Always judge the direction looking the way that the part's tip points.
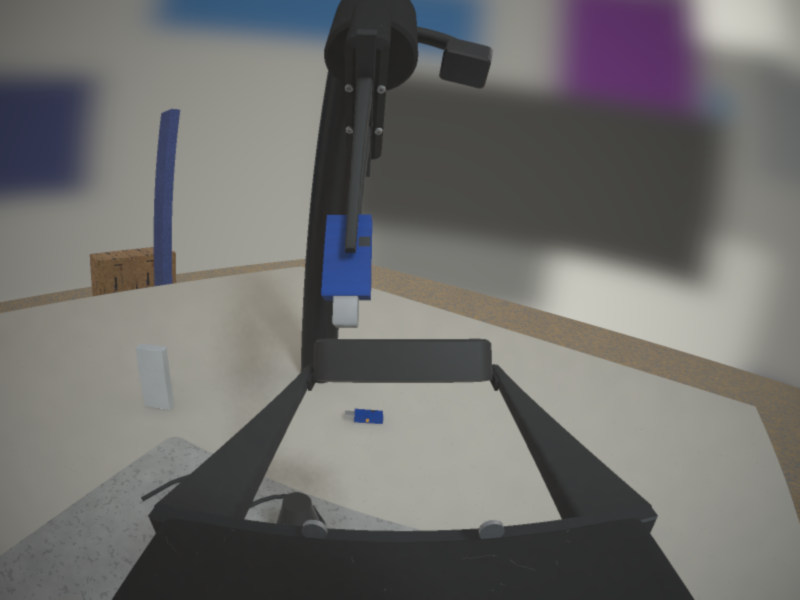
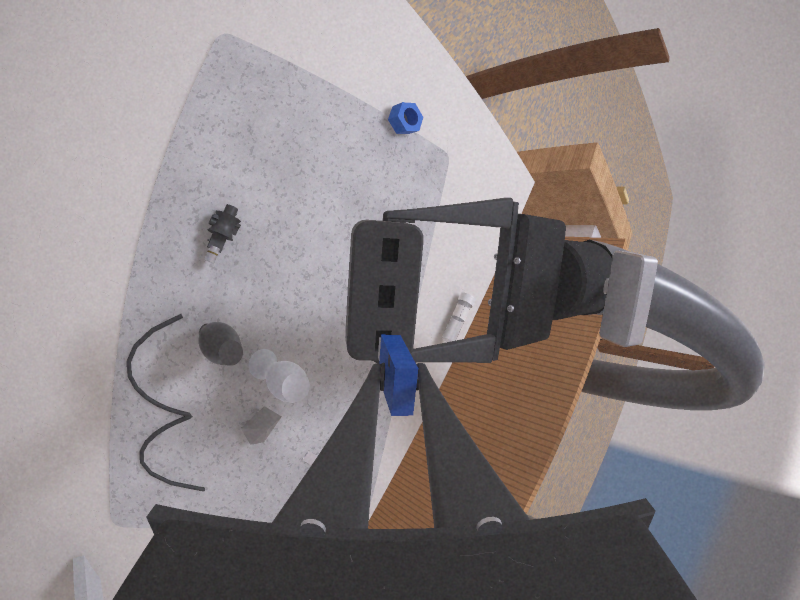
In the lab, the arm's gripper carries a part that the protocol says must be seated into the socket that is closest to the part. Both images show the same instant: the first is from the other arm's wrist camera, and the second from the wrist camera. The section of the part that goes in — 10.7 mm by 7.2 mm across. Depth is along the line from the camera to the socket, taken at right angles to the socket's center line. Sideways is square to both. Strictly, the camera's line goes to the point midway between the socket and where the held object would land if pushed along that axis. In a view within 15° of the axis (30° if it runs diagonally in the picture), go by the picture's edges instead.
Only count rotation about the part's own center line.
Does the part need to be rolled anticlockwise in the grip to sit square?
Yes
